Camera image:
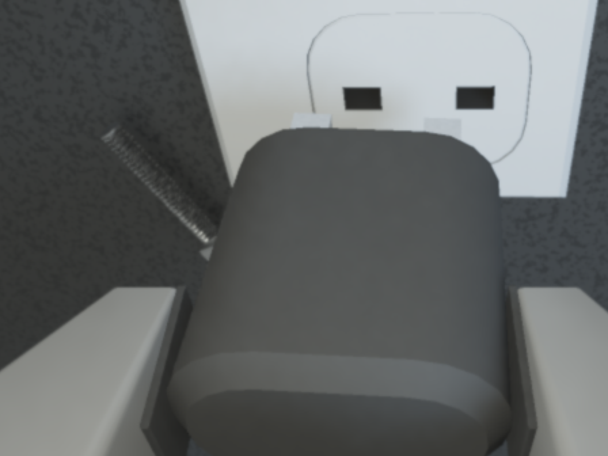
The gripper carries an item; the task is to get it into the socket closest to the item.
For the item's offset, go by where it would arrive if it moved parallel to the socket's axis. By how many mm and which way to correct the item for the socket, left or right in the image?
7 mm right

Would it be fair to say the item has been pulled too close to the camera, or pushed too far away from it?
pulled

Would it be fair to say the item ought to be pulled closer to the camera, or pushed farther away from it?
pushed

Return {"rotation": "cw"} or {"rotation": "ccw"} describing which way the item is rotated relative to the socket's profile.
{"rotation": "cw"}

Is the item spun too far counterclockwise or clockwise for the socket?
Clockwise

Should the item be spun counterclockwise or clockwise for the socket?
Counterclockwise
